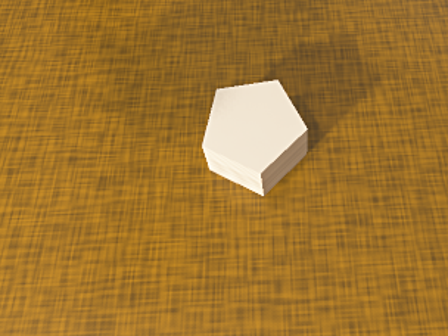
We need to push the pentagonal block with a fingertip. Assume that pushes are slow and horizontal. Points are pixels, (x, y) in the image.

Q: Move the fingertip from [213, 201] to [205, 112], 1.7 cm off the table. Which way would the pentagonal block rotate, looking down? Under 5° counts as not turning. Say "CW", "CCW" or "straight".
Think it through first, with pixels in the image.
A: In the image, it goes mostly up.
The center of mass is at [254, 135].
The push's line passes left of the center of mass.
Pushing up, left of the center of mass, turns it clockwise.
Answer: CW
